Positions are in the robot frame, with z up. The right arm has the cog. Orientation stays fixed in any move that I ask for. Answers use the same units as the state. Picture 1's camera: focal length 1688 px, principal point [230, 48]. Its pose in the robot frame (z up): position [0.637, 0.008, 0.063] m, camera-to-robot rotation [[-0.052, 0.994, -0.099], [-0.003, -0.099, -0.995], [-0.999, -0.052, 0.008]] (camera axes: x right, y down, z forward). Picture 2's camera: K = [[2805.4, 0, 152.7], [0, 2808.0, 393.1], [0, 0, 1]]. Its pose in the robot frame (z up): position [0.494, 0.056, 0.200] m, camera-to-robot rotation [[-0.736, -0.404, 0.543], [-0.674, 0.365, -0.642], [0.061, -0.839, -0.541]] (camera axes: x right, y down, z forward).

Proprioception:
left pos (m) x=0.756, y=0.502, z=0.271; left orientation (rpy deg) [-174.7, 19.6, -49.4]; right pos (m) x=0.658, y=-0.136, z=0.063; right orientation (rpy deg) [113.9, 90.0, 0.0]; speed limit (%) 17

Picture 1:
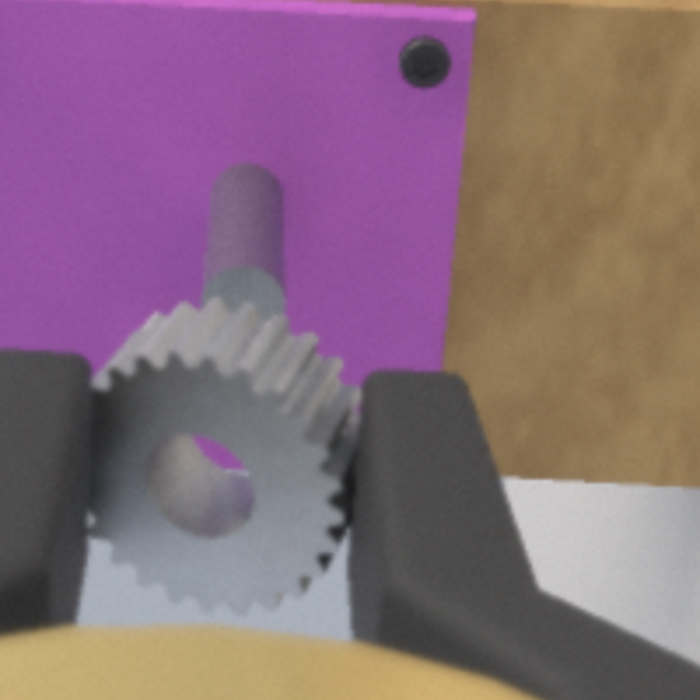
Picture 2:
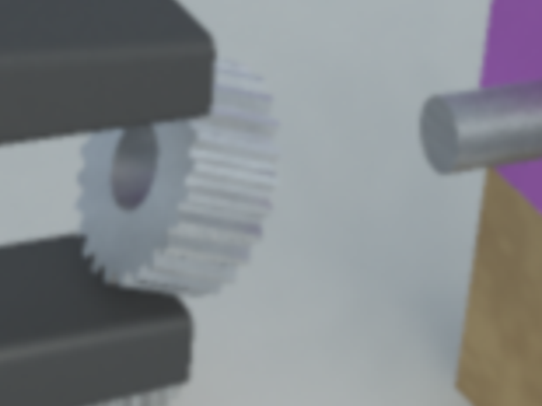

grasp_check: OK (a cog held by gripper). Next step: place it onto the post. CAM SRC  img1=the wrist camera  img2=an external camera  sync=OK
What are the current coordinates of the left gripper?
x=0.756, y=0.502, z=0.271

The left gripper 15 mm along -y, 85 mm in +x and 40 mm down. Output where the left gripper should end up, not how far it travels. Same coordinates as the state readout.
x=0.841, y=0.487, z=0.231

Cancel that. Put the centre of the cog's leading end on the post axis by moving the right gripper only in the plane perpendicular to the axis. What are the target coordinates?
x=0.660, y=-0.137, z=0.063
